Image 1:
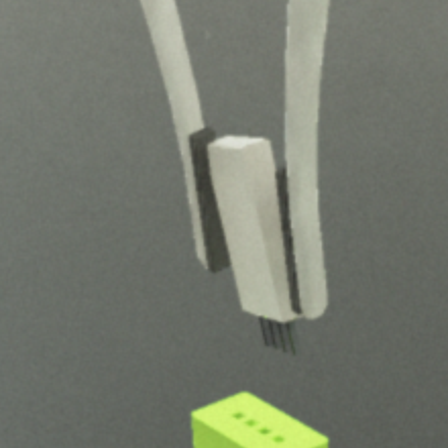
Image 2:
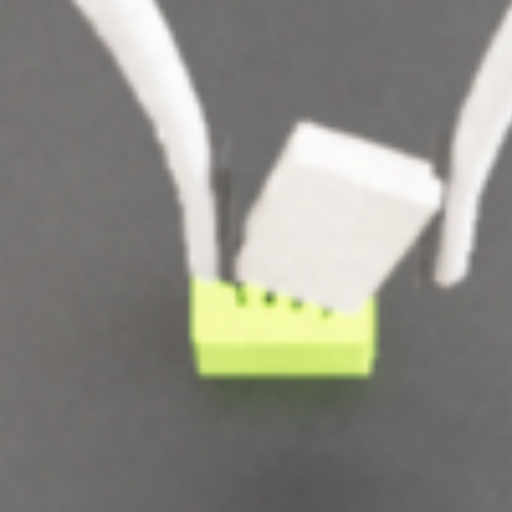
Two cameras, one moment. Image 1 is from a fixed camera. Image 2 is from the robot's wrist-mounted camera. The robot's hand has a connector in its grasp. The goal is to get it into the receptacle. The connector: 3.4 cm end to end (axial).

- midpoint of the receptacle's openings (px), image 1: (258, 426)
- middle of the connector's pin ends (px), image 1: (283, 350)
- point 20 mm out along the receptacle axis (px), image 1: (254, 313)
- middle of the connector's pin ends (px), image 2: (281, 302)
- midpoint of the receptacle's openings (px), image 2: (283, 299)
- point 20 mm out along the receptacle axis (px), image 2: (280, 229)
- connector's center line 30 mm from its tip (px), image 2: (358, 181)
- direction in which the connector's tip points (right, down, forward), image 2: [-0.27, 0.34, 0.90]
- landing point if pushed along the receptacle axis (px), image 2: (282, 340)
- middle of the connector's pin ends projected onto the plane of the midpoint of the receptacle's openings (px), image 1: (285, 416)
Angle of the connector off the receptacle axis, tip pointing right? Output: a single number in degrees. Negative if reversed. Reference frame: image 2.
-16
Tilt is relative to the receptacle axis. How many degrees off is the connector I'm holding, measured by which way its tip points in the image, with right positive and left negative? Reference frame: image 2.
-16°
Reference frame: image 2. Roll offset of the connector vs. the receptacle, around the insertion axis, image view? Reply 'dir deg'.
cw 12
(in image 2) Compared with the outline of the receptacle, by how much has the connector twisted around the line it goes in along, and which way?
Clockwise, 12°.
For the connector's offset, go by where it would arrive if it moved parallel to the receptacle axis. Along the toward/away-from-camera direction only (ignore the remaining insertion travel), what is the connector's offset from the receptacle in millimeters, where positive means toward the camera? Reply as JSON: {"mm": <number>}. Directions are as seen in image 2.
{"mm": 5.5}
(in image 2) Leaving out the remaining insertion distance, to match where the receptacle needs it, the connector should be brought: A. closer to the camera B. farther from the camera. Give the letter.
B
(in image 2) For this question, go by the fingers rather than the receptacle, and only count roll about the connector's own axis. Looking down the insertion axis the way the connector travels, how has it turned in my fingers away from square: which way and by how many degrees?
Clockwise, 11 degrees
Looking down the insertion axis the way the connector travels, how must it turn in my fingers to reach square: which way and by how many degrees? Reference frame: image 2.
Counterclockwise, 11 degrees
